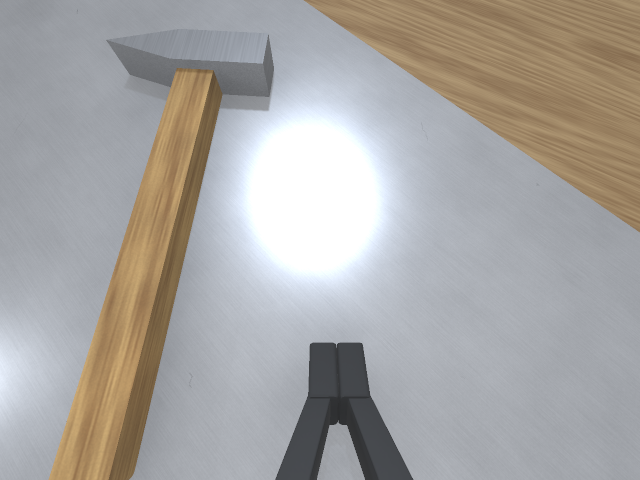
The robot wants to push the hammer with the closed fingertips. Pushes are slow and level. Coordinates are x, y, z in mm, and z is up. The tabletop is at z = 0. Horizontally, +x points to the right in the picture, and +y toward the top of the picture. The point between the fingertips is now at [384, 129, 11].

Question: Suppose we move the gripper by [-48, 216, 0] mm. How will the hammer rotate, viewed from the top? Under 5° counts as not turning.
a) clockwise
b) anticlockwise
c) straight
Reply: b
